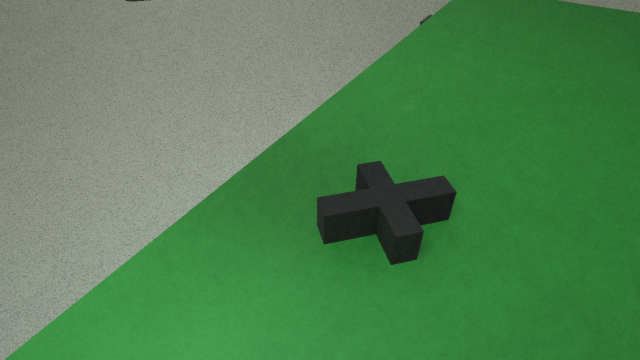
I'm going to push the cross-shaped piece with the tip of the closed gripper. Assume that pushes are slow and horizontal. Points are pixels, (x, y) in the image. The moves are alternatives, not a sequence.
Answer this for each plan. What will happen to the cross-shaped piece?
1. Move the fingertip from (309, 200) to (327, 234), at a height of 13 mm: It slides, and turns counterclockwise by about 30° (seen from above).
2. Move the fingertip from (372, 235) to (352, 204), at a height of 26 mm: It slides, and turns clockwise by about 25° (seen from above).
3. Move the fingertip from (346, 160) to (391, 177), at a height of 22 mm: It slides, and turns clockwise by about 25° (seen from above).
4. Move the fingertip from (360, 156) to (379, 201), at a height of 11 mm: It slides along with almost no turn.
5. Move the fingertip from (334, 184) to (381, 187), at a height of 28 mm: It slides, and turns clockwise by about 15° (seen from above).
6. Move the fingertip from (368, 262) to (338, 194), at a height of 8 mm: It slides, and turns clockwise by about 50° (seen from above).
